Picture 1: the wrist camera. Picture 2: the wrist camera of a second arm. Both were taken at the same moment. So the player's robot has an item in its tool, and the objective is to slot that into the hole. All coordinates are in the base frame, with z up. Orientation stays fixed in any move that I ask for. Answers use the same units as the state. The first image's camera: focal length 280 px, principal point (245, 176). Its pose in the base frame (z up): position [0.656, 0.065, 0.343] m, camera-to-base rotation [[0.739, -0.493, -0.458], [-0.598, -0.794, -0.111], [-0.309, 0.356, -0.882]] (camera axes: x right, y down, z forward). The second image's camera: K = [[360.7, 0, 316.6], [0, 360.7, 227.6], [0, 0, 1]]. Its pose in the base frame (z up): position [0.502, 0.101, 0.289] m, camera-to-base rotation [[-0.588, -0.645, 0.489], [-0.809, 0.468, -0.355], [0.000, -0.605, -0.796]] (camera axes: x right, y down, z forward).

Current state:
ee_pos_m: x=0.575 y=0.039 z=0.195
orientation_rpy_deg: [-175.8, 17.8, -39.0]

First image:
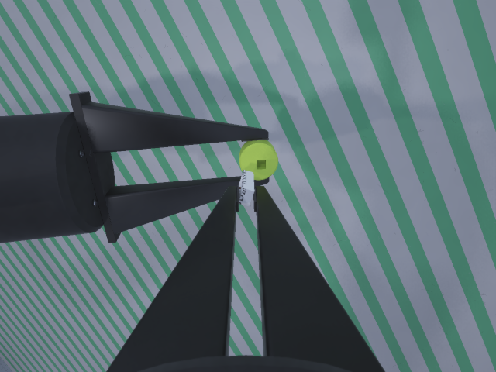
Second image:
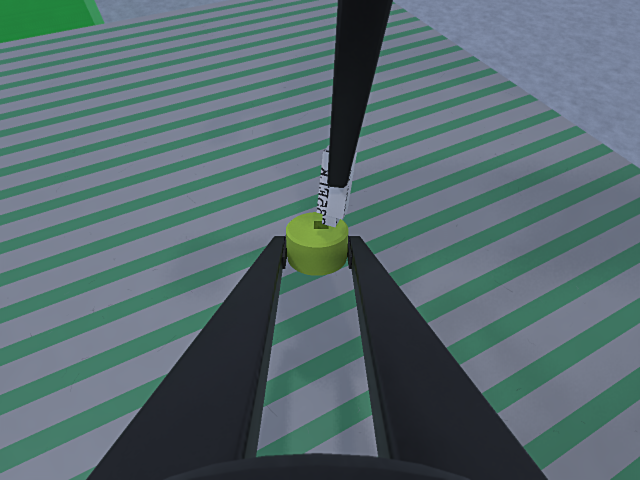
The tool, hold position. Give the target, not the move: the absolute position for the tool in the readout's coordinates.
x=0.575 y=0.039 z=0.195

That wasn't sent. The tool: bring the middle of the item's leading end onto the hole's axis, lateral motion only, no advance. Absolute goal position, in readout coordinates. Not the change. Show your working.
Now at x=0.575 y=0.039 z=0.195
Move by x=0.010 y=-0.003 z=-0.004
x: 0.575 + 0.010 = 0.585
y: 0.039 - 0.003 = 0.036
z: 0.195 - 0.004 = 0.191
So: x=0.585 y=0.036 z=0.191
